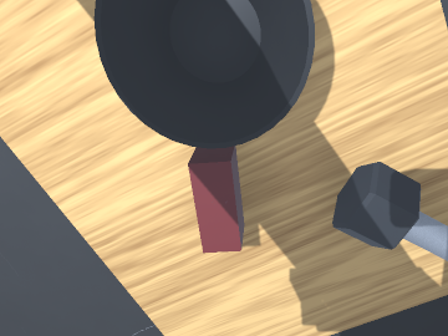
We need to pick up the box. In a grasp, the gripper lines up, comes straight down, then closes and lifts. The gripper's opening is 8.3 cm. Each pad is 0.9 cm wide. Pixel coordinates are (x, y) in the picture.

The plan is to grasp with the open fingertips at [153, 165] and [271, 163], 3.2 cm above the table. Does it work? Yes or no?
Yes
